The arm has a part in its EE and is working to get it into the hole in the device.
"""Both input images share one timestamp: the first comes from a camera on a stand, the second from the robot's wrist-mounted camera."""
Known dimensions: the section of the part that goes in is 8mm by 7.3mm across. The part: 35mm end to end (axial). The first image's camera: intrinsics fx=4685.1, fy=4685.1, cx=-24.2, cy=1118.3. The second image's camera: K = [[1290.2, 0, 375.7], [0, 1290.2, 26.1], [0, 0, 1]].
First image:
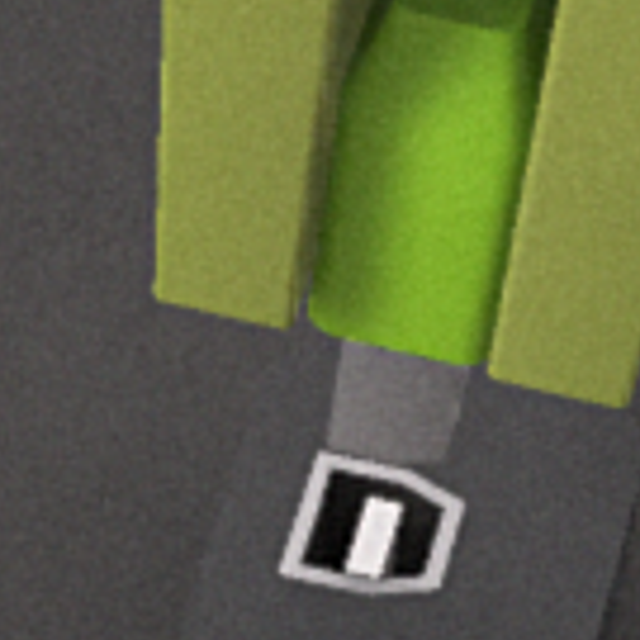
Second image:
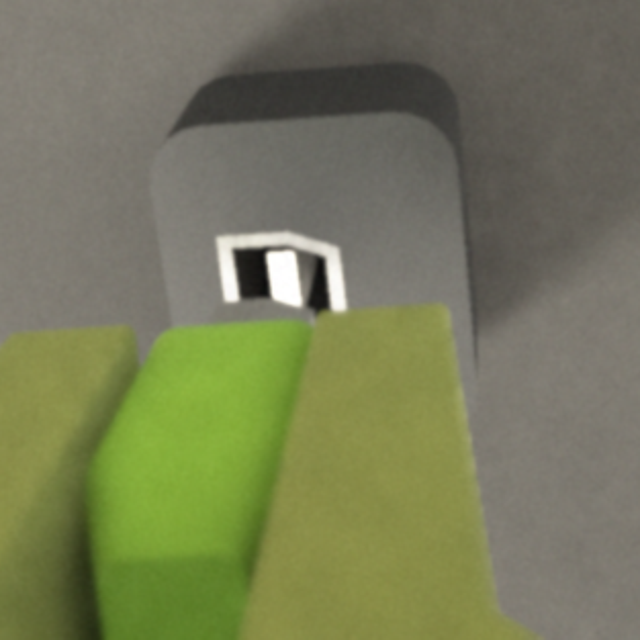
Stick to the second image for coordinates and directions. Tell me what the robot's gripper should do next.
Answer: Swing the part's rear end 5° to the far side, pivoting on its tip. Shift the part 0.6 mm to the far side. Then push it straight in.
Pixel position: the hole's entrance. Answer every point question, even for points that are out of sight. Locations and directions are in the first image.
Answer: [374, 529]
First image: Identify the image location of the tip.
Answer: [396, 422]
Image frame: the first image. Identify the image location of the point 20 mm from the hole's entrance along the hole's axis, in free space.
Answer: [399, 316]
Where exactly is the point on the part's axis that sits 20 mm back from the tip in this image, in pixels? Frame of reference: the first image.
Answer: [438, 178]
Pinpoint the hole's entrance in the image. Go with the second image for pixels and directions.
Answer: [283, 291]
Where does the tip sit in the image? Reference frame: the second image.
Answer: [271, 345]
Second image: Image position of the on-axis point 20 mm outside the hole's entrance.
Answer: [244, 424]
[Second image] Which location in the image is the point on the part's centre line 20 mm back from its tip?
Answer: [228, 481]
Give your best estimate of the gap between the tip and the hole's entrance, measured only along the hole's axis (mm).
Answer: 10.0
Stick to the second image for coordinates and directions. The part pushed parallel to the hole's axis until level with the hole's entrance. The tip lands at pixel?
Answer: [288, 285]
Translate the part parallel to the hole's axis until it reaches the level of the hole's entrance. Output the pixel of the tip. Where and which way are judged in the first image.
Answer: [384, 525]
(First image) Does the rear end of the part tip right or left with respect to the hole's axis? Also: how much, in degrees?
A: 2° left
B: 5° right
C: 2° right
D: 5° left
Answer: C
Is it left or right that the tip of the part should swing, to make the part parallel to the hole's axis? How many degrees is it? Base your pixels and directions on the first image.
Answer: 2° right
